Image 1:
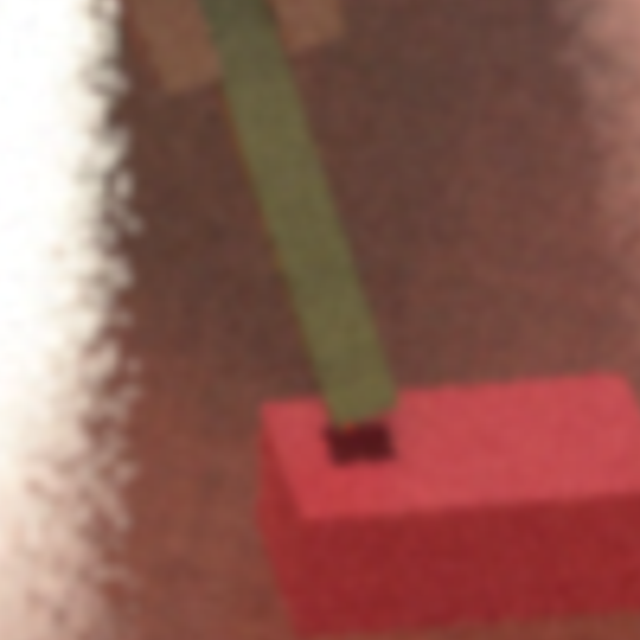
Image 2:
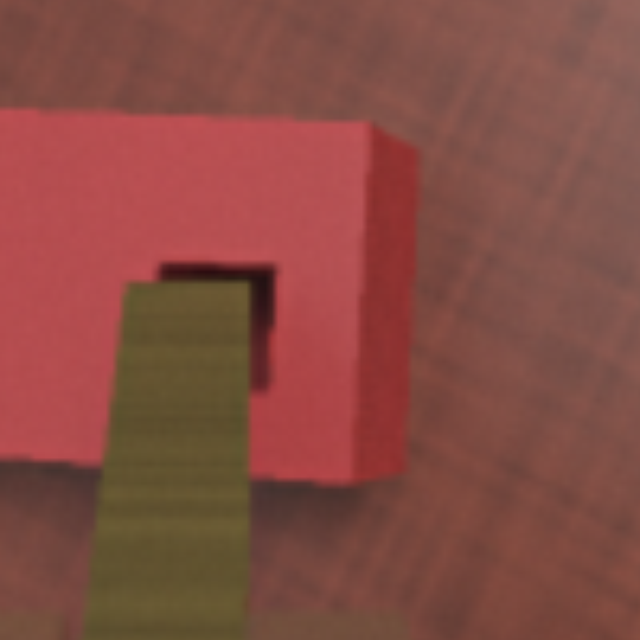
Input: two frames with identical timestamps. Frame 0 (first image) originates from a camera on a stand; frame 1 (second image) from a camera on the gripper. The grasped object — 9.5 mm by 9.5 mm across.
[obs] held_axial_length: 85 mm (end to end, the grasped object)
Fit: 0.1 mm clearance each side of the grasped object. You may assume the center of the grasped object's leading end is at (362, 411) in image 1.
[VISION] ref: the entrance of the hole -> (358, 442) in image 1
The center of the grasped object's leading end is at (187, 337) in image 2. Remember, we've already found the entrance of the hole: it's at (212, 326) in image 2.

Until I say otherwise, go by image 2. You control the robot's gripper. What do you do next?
Swing the grasped object's tail end 27° toward the top of the picture and 16° to the far side, pivoting on its tip. Move the grasped object 1.0 mm toward the top of the picture and 0.6 mm to the near side. Then push it straight in.
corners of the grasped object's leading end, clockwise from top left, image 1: (325, 416), (388, 395), (400, 406), (336, 427)
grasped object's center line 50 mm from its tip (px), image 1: (254, 87)
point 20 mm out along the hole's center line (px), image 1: (365, 331)
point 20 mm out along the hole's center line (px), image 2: (137, 320)
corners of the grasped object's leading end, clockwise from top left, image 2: (124, 280), (249, 280), (249, 393), (126, 393)
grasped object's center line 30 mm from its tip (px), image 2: (174, 553)
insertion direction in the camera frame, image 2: [0.25, 0.20, 0.95]
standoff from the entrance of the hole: 4.9 mm
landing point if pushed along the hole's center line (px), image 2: (205, 338)
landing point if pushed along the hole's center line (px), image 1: (361, 438)
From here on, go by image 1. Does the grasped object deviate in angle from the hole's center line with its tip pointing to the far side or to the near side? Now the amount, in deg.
near side, 24°
